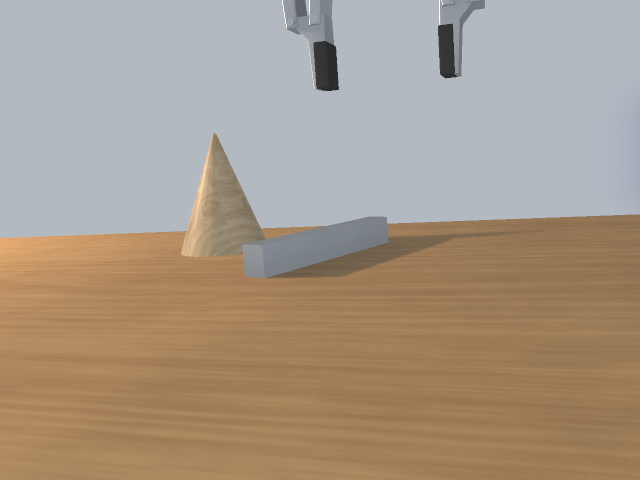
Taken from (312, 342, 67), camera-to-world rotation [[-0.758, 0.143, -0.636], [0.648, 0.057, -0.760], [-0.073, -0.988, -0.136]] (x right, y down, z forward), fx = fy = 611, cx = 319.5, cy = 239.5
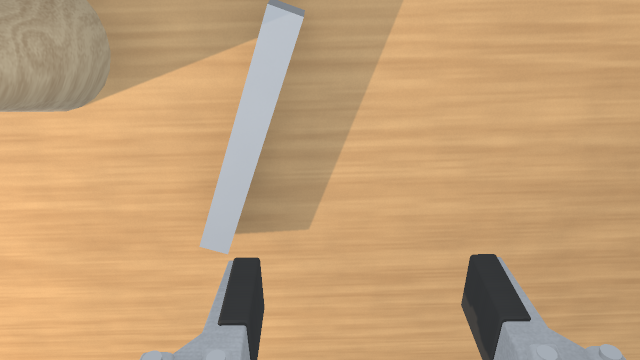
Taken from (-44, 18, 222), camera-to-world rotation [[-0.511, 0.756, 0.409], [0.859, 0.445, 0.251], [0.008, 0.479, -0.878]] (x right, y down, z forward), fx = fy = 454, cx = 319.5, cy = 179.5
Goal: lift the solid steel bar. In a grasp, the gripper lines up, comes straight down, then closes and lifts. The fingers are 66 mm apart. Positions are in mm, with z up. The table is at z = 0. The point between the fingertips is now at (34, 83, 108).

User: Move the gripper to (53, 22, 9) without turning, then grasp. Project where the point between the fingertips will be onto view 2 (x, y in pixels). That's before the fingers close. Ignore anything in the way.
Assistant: (223, 125)

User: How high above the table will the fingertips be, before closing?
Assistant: 9 mm

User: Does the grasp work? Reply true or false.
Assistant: true

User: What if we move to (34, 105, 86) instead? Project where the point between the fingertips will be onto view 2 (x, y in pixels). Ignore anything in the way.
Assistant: (407, 265)

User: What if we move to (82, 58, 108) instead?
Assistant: (231, 343)
